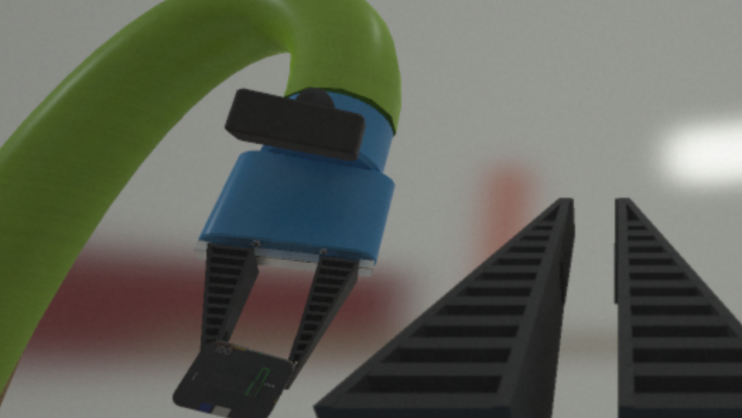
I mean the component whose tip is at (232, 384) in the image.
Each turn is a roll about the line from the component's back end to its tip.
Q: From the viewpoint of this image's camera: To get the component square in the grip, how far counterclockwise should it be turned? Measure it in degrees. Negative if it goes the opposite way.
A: 13.9
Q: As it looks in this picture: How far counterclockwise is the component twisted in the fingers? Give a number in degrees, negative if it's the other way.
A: -13.9
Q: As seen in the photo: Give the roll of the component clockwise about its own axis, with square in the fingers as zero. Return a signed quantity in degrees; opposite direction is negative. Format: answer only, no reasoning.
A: 13.9
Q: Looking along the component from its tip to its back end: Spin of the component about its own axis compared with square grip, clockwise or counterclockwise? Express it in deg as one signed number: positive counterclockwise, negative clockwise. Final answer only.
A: -13.9
